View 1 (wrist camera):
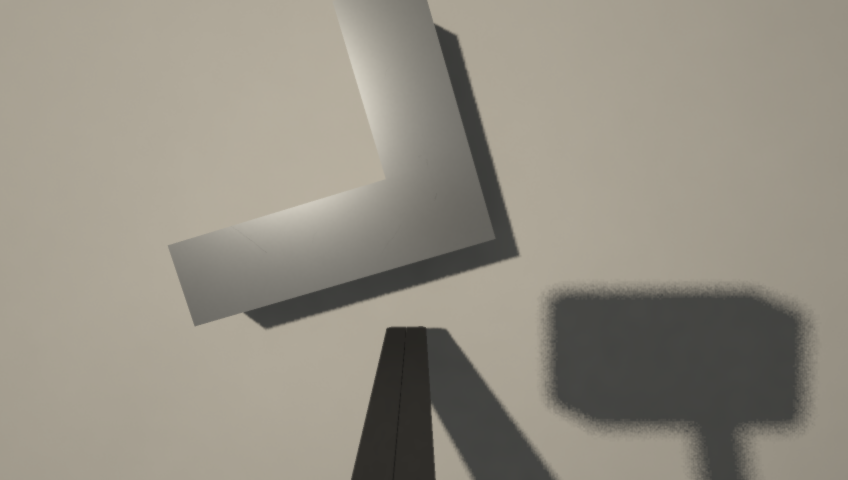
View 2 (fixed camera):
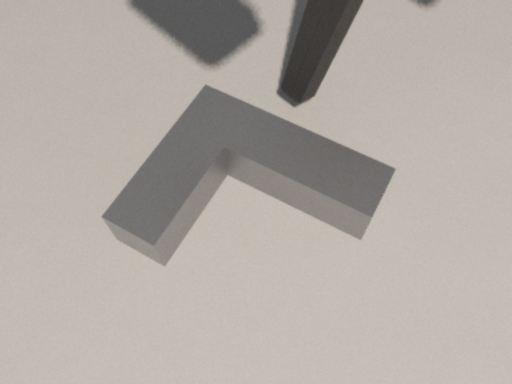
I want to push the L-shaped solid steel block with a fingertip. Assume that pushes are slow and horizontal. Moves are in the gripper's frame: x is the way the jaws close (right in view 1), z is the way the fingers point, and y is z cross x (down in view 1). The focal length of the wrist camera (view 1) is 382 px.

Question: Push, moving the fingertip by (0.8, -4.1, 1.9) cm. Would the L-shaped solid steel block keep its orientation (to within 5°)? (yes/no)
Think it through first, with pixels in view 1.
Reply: The push goes from (407, 337) to (428, 194).
In view 1, it goes mostly up.
The center of mass is at (362, 187).
The push's line passes right of the center of mass.
Pushing up, right of the center of mass, turns it counterclockwise.
Answer: no

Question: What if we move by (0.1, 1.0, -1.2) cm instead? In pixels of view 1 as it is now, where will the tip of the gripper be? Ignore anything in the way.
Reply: (411, 389)
